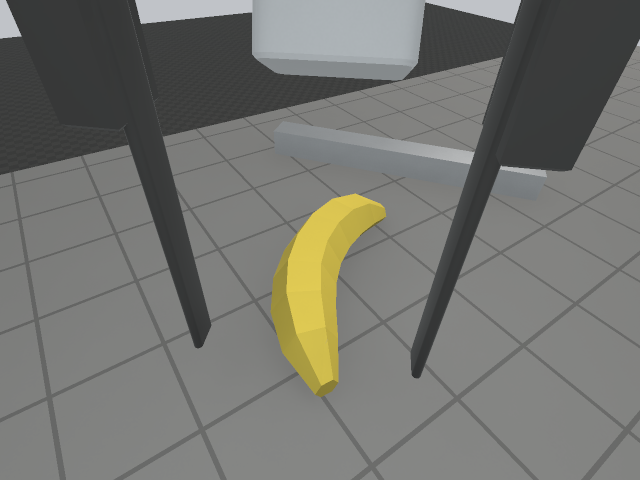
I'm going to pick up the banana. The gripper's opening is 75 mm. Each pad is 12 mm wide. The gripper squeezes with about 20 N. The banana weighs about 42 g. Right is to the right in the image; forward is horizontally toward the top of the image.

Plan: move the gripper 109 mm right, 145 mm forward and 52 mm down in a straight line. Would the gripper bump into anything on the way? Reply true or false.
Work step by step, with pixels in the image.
Path of the gripper's tip: (306, 348) to (458, 220)
Height above the table: 12 mm to -39 mm
After 37 mm, a finger hits the banana at (273, 278).
Answer: true
